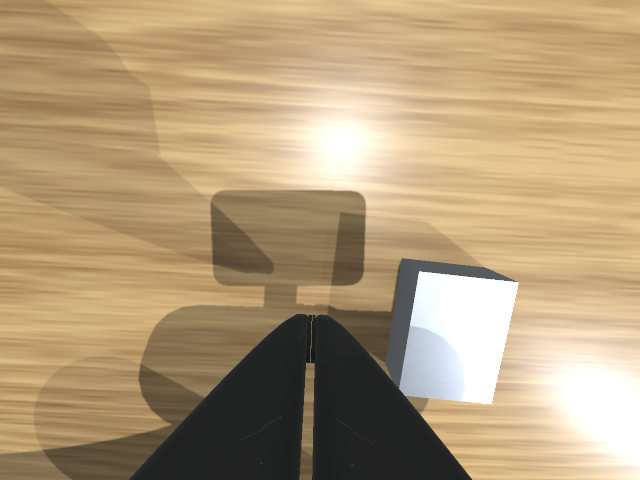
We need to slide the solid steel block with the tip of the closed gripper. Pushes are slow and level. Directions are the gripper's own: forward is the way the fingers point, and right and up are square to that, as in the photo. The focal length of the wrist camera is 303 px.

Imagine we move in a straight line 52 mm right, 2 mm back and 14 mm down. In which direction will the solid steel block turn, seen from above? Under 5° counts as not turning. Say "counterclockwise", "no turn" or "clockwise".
counterclockwise

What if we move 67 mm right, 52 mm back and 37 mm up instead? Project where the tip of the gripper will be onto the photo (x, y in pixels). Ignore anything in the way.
(634, 302)

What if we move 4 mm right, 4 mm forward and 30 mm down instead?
(318, 376)

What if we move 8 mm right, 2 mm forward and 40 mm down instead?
(327, 398)
